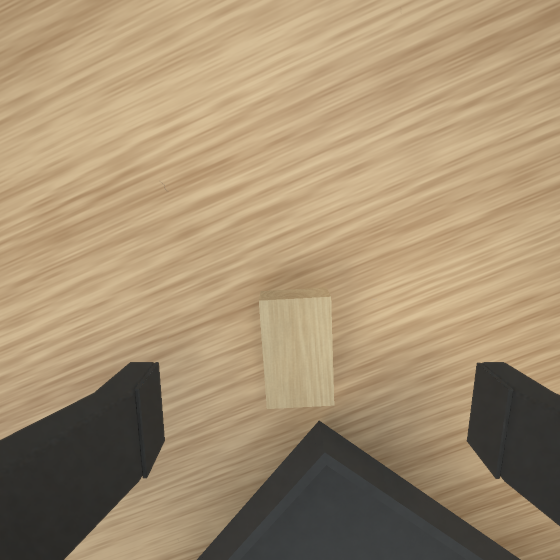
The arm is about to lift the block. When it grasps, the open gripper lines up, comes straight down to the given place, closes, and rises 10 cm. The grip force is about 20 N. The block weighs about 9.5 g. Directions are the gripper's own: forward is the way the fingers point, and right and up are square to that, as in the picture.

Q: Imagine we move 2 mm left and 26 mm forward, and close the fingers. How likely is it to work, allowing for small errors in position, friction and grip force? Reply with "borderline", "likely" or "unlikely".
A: unlikely
